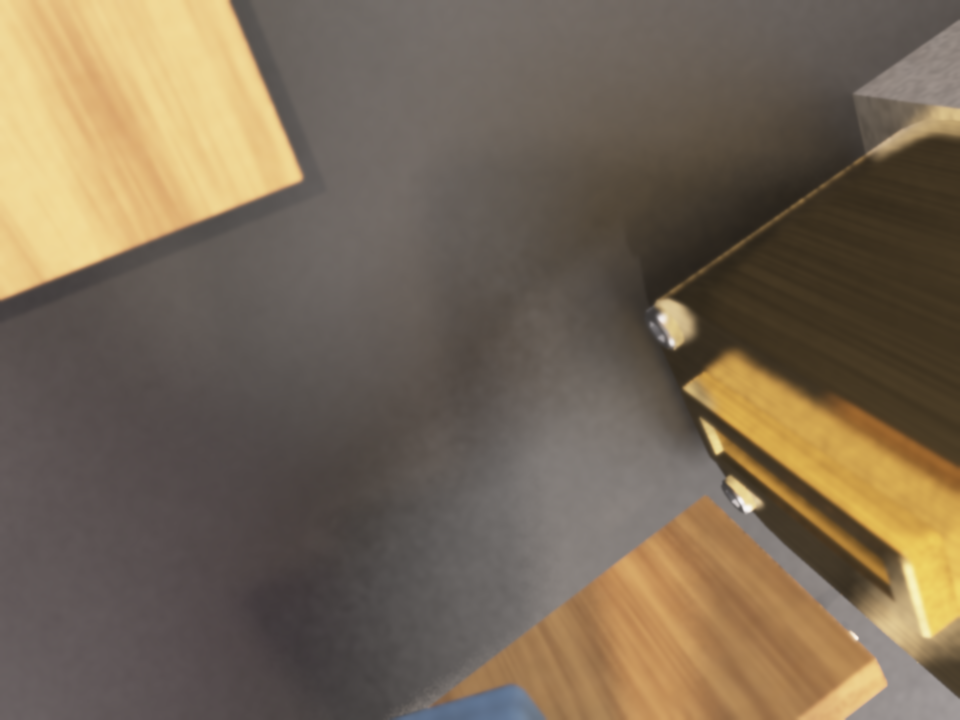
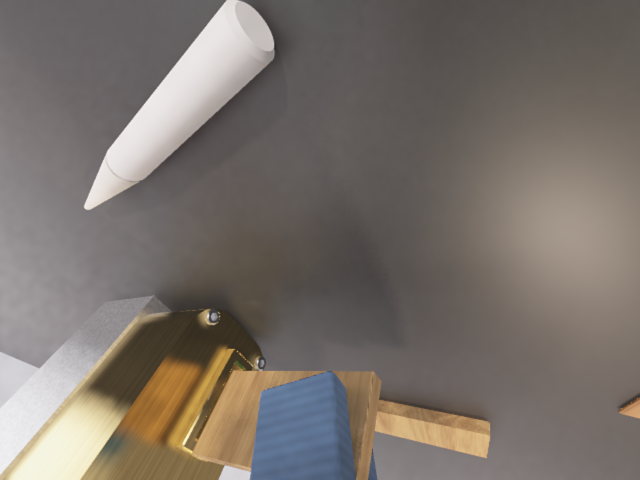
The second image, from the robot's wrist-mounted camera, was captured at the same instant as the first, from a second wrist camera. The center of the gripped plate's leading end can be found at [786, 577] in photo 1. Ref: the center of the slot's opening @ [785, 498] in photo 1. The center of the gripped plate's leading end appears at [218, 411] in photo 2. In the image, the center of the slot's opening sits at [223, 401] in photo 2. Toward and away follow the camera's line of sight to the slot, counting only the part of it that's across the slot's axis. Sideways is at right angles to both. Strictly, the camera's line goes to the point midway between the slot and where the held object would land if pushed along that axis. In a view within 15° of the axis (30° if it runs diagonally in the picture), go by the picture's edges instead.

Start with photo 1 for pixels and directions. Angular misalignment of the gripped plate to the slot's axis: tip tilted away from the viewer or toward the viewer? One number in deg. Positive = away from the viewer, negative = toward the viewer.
-4

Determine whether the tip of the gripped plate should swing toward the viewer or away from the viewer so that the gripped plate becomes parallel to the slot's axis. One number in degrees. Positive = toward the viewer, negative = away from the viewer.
-4
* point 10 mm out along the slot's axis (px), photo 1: [704, 558]
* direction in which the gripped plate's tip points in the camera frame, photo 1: [0.80, -0.60, 0.02]
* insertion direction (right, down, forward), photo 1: [0.82, -0.57, 0.07]
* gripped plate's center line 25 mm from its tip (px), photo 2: [280, 418]
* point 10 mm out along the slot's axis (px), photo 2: [244, 404]
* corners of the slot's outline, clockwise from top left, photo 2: [236, 363], [244, 370], [207, 445], [197, 438]
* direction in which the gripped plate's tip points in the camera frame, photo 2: [-0.81, 0.22, 0.54]
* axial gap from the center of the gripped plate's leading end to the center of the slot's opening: 4.8 mm
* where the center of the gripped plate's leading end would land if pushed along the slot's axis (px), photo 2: [208, 409]
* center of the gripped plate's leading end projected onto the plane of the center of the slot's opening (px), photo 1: [826, 548]
